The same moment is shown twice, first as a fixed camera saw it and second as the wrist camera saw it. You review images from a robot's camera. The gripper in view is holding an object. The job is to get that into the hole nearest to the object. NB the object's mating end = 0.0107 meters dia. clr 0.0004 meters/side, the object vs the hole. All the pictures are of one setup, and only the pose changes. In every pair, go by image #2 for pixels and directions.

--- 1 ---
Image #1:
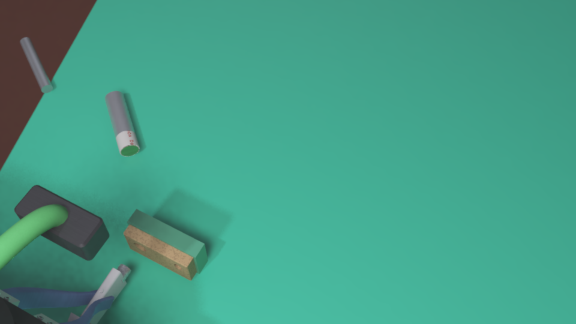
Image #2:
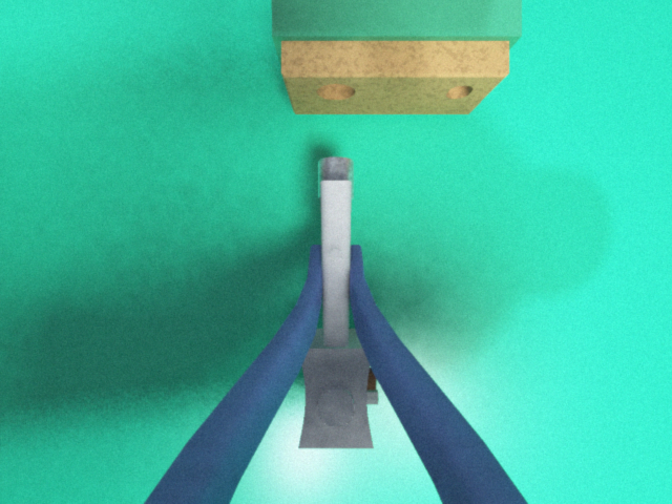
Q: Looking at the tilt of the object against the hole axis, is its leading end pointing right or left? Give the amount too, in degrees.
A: 0.0°
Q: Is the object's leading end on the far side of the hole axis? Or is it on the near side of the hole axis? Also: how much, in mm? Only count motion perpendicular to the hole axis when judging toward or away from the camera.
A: 0.0 mm
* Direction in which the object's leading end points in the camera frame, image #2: [0.00, -1.00, -0.01]

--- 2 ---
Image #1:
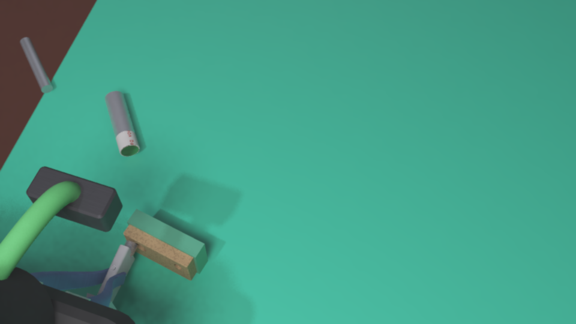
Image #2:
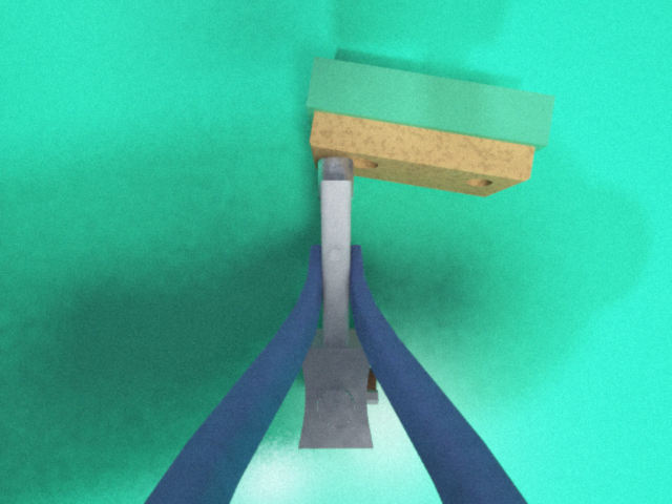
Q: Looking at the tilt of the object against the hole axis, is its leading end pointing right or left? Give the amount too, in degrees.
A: Left, 9.3°
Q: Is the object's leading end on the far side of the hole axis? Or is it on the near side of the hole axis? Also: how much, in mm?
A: Near side, 1.8 mm
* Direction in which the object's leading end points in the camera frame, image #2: [0.00, -1.00, -0.01]

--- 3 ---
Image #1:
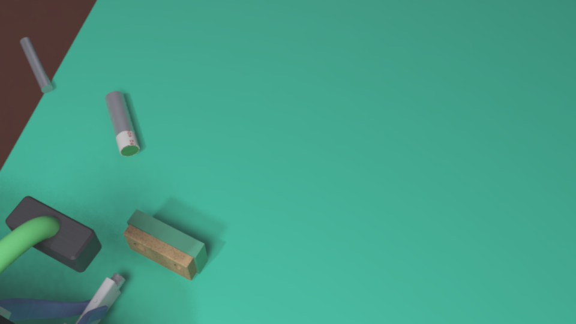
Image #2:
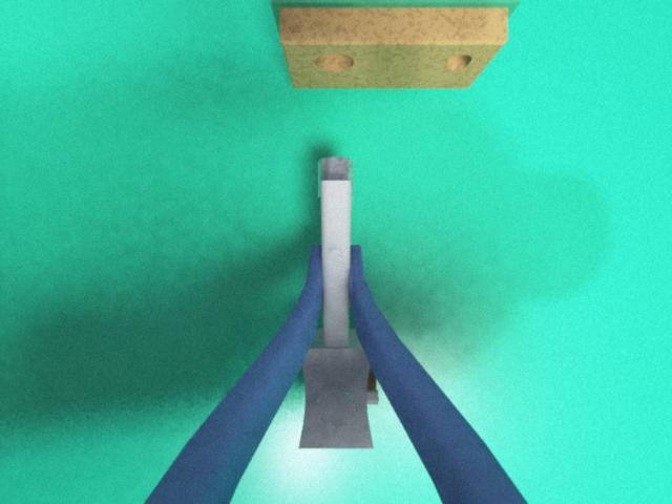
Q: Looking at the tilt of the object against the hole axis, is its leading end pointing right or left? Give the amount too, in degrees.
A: 0.0°
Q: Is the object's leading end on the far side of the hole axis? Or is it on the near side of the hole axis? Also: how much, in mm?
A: Near side, 0.1 mm
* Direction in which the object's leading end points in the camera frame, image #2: [0.00, -1.00, -0.01]

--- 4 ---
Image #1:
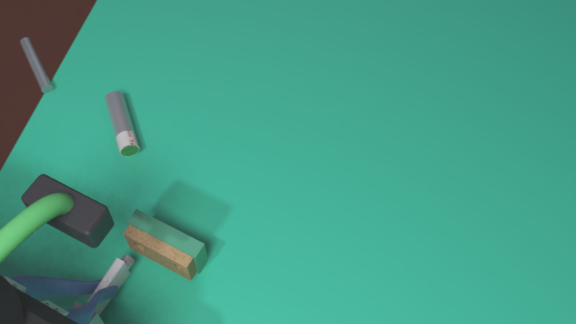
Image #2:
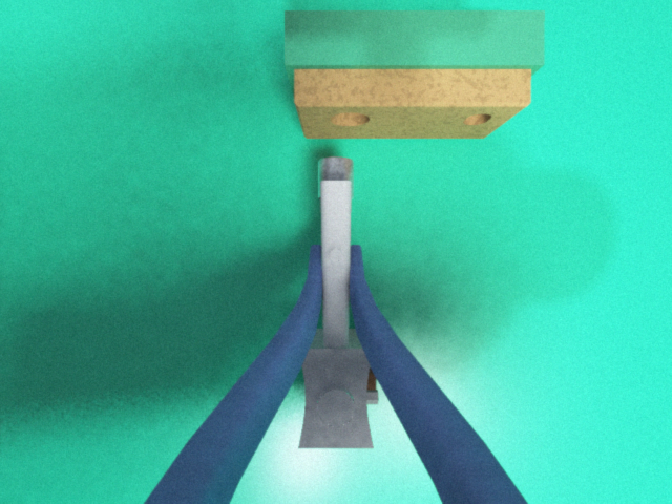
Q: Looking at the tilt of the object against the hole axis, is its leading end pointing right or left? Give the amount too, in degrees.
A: 0.0°
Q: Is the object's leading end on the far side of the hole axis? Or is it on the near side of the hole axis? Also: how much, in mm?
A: Far side, 3.8 mm
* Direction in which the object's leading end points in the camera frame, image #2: [0.00, -1.00, -0.01]

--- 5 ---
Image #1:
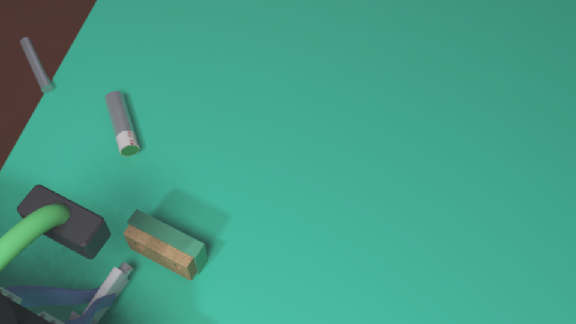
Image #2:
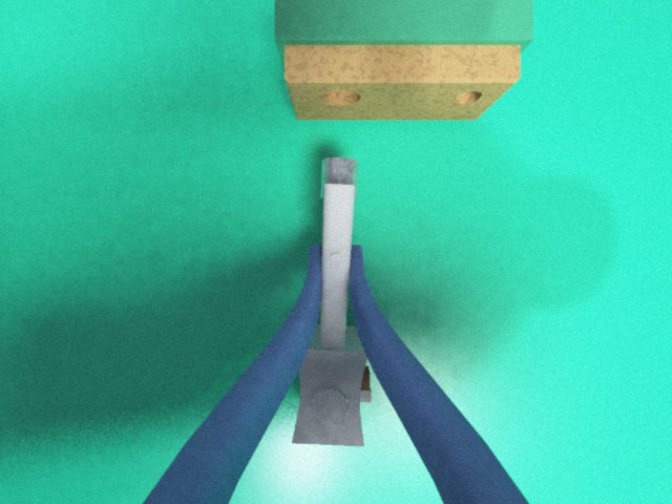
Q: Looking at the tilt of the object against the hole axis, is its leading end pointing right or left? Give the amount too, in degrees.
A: Right, 2.6°
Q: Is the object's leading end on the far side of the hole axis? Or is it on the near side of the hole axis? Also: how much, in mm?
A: Far side, 1.4 mm
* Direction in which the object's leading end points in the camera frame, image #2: [0.04, -1.00, -0.08]
